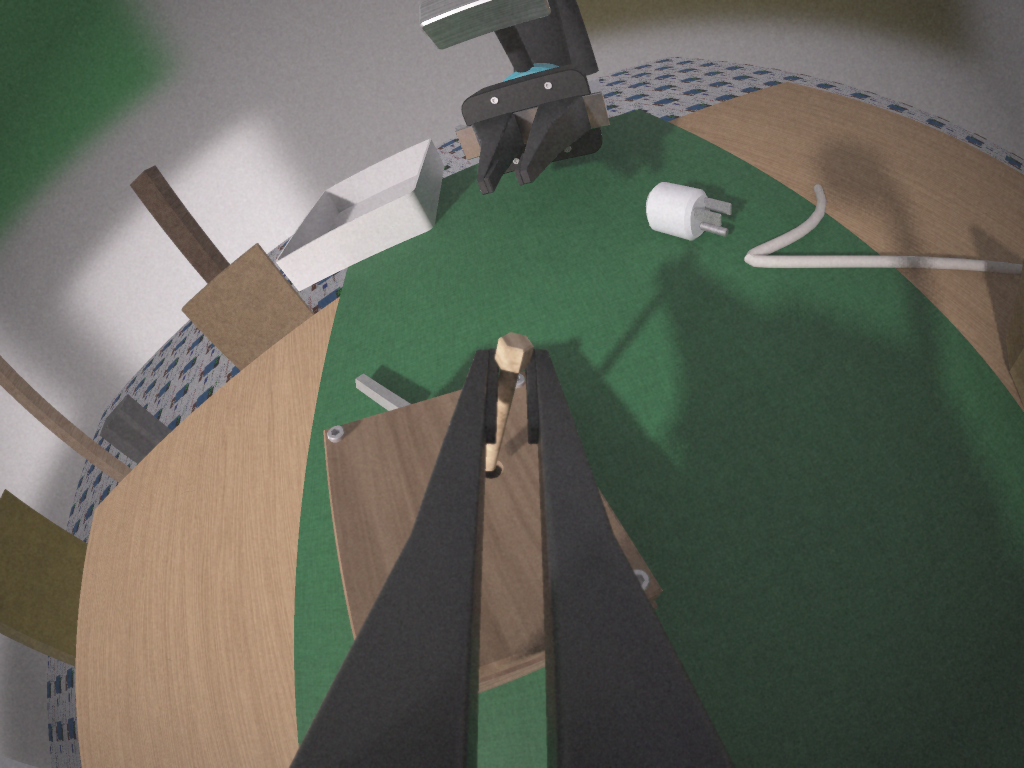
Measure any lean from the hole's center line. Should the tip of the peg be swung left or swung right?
It should be swung right.
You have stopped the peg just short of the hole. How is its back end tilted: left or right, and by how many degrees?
Right, 13.3°
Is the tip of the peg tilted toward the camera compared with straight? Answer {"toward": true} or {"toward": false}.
{"toward": true}
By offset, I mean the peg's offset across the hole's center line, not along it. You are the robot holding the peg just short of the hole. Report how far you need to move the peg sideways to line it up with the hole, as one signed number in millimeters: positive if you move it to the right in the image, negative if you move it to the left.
+1 mm
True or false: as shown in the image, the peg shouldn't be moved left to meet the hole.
True
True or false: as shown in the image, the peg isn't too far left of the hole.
False
